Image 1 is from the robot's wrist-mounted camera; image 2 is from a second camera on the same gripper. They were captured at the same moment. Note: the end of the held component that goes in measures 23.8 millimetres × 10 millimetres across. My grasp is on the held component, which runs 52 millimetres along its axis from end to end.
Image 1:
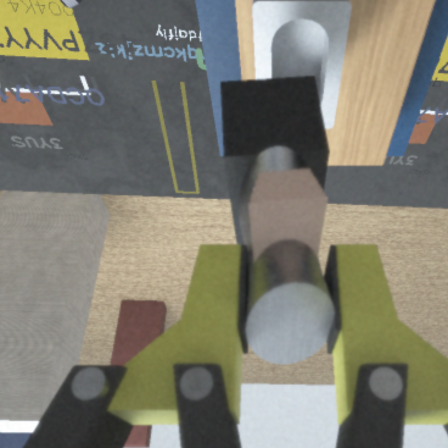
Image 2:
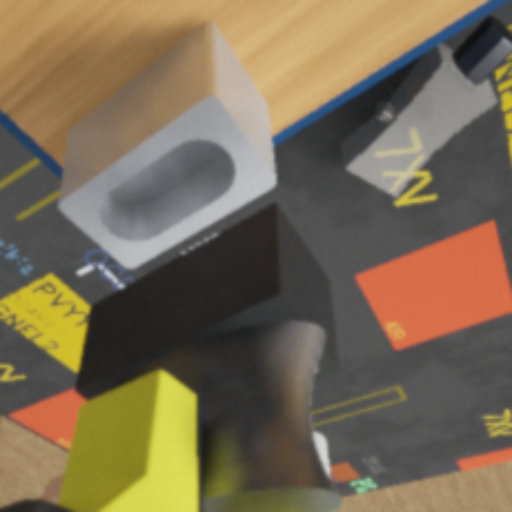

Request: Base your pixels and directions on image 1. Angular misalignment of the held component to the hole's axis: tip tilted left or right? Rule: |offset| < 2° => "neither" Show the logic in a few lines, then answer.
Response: Tip at [265, 115]
50 mm back along its center line: [289, 324]
If it were straight, that would be at [262, 325]
The difference has a component of 26.7 px right
At about 5.8 px/mm, that's 26.7 / 5.8 = 4.6 mm
Its rear end leans asin(4.6 / 50) = 5° that way, so its tip points left
So: Left
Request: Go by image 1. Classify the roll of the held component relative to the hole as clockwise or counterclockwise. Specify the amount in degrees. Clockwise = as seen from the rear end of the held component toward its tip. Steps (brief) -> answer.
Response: Across its tip, its midline runs from [254, 116] to [276, 114]
Matched to the hole, that would run from [254, 116] to [276, 114]
So it's rolled about 0°
So: 0°
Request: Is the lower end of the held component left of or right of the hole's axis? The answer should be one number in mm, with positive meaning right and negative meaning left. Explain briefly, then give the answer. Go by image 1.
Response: Tip at [265, 115], hole at [298, 74]
Gap along the axis ≈ 9.4 mm
Pushed straight in, it lands at [266, 86]
Its miss has a component of 32.7 px left
Scale that way ≈ 4.31 px/mm
Offset = 32.7 / 4.31 = 7.6 mm
So: -7.6
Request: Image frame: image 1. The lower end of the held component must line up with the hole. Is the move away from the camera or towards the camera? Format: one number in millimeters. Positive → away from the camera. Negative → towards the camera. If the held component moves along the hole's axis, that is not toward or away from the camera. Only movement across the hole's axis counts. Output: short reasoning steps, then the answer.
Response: Image 1: tip at [265, 115], hole at [298, 74]
Image 2: tip at [207, 253], hole at [165, 195]
Let g be the gap along the axis, d the offset away from image 1's camera, and s the offset to the right in image 1
s ≈ -7.6 mm
In image 1 it looks 8.0 mm out along the axis: 0.62 g + 0.78 d + 0.04 s = 8.0
In image 2 it looks 8.9 mm out along the axis: 0.64 g - 0.5 d - 0.59 s = 8.9
Solving: g = 9.4 mm, d = 3.2 mm
So: -3.2
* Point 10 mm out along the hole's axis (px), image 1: [299, 105]
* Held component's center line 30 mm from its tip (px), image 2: [200, 394]
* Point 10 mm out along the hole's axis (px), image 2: [164, 237]
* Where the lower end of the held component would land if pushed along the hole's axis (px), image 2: [205, 214]
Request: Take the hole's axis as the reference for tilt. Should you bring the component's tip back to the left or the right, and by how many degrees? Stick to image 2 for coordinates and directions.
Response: The left, 3°
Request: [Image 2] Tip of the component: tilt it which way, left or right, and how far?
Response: 3° to the left
